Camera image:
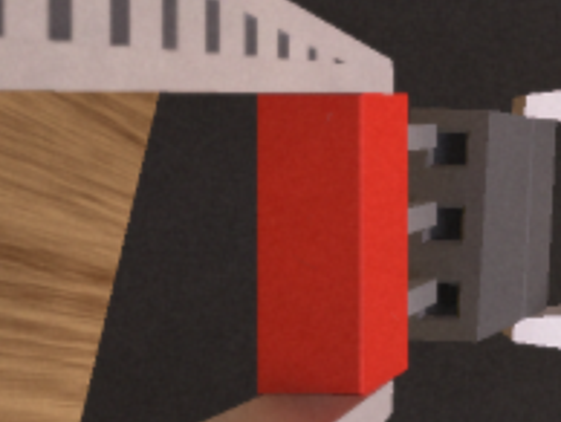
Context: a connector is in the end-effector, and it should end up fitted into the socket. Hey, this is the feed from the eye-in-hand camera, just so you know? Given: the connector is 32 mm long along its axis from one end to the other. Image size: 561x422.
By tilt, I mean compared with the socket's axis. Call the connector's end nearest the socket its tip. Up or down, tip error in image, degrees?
Up 4°

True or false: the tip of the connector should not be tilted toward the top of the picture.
True

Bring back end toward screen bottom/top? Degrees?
Toward screen top, 4°

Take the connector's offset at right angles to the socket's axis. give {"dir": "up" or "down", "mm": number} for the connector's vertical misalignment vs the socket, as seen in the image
{"dir": "up", "mm": 2.0}

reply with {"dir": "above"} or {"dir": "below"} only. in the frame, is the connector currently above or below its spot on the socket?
{"dir": "above"}

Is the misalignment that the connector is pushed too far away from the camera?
Yes

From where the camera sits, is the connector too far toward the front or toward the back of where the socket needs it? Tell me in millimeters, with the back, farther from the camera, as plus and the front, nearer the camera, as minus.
+1.1 mm
